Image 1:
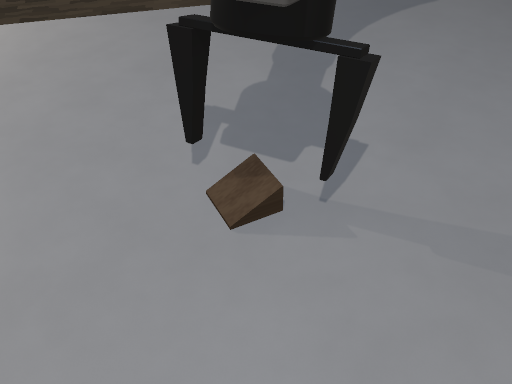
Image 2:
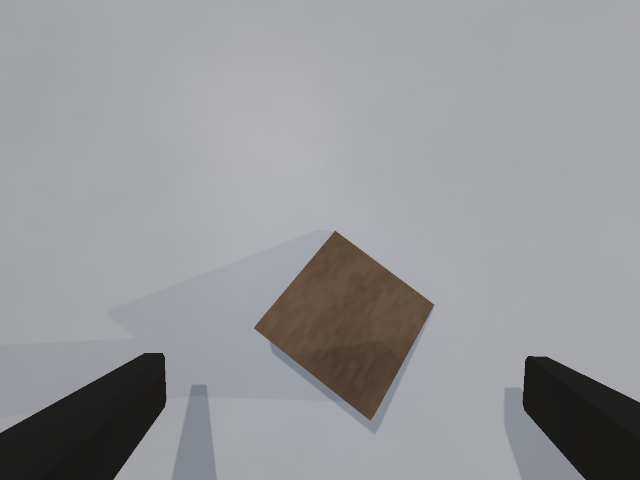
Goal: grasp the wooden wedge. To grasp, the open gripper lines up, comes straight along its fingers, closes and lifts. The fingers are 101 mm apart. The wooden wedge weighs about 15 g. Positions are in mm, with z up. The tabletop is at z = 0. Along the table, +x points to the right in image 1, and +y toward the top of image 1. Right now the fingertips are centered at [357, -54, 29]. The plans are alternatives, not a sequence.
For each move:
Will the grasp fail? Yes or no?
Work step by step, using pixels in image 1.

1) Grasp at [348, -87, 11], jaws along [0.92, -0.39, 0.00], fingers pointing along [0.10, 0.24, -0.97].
Open fingertips: [180, 191] and [313, 227]
Their height above the table: 11 mm
Way in: clear.
The fingers overlap it by 3 mm from their tips.
They meet a corner or a slope.
That's too steep for friction to hold.
Answer: Yes

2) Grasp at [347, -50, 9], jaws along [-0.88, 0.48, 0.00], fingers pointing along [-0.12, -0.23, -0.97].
Open fingertips: [187, 159] and [303, 197]
Their height above the table: 9 mm
Way in: clear.
The fingers overlap it by 17 mm from their tips.
They meet a corner or a slope.
That's too steep for friction to hold.
Answer: Yes
